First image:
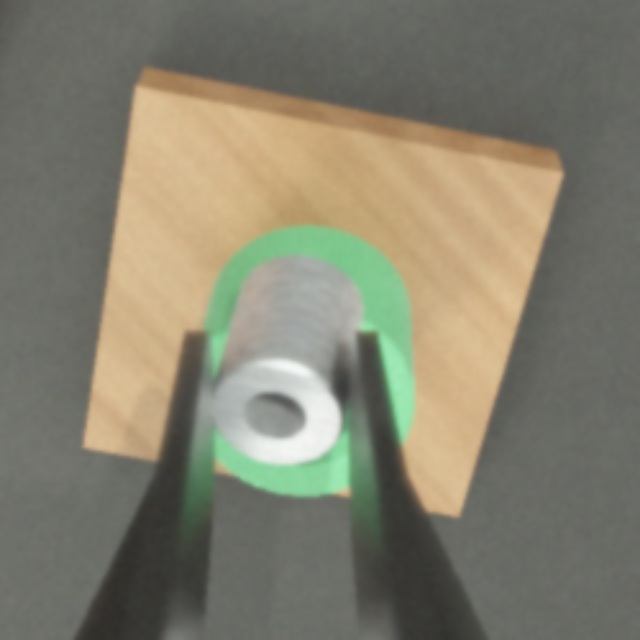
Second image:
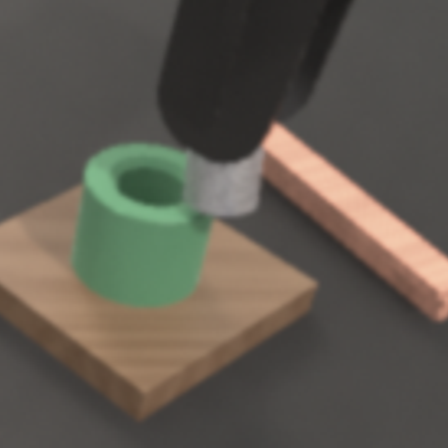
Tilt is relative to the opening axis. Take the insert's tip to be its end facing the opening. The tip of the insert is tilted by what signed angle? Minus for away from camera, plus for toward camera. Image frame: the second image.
+9.1°
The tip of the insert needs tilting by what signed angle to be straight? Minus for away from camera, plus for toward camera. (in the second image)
-9.1°
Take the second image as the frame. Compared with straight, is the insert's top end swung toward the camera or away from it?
The top end is swung away from the camera.
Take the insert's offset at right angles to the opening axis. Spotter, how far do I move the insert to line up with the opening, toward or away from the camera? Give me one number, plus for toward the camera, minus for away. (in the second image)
-5.8 mm
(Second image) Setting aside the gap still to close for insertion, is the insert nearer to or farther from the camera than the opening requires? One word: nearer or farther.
nearer
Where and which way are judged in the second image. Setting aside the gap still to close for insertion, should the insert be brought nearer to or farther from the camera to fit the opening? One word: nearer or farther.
farther
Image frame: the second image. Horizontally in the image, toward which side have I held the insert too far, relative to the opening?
The right.
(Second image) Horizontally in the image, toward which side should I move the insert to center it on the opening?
The left.
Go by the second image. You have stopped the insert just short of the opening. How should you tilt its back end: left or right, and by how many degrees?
Right, 7.2°
